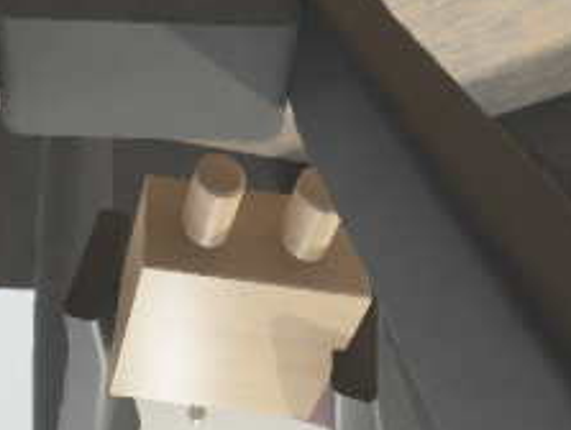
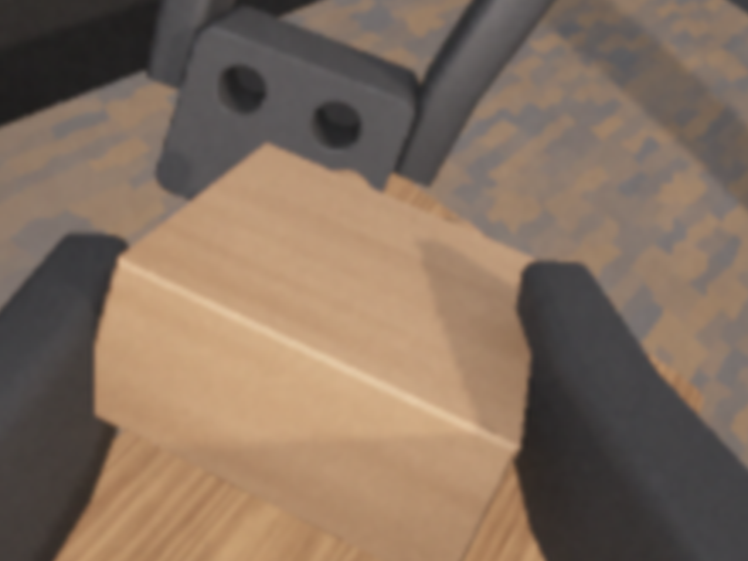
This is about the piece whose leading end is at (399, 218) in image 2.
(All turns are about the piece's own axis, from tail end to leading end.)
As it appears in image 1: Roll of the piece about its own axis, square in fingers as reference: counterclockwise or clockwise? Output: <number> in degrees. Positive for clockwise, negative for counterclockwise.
-15.8

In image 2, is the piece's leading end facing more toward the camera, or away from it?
away
